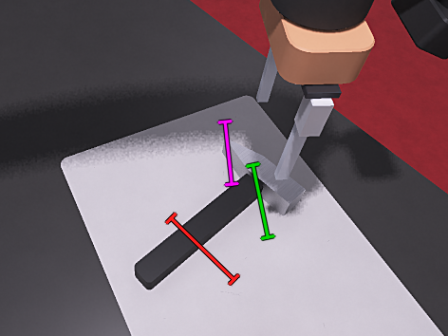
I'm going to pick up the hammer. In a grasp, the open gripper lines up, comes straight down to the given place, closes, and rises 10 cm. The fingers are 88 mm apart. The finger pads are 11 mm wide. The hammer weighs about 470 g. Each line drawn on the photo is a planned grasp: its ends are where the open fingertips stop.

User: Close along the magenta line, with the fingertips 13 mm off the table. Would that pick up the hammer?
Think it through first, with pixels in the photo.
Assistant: Open fingertips: (225, 121) and (231, 184)
Way in: a finger hits the hammer at (231, 185).
Answer: No.
